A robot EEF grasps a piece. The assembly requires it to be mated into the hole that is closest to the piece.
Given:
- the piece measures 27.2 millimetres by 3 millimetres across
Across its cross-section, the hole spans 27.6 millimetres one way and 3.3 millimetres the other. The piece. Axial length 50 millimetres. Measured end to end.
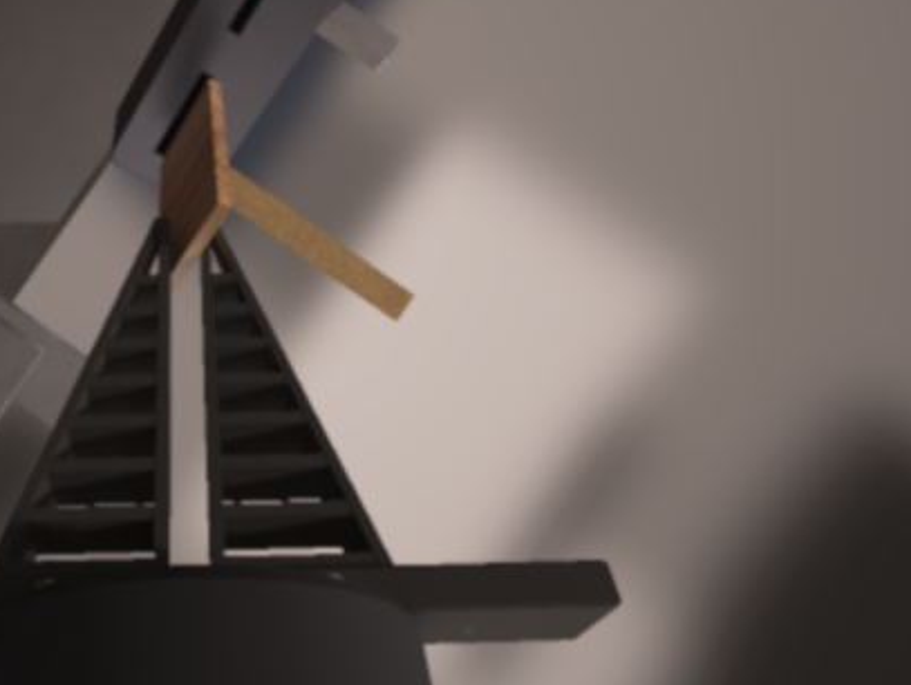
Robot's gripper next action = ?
Move the piece 1.8 mm left and 3.1 mm away from the camera. Then slide it straight in.
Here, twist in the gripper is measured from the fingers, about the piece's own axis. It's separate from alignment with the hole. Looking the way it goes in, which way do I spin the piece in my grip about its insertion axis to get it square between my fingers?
Counterclockwise
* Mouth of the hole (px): [182, 116]
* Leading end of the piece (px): [189, 124]
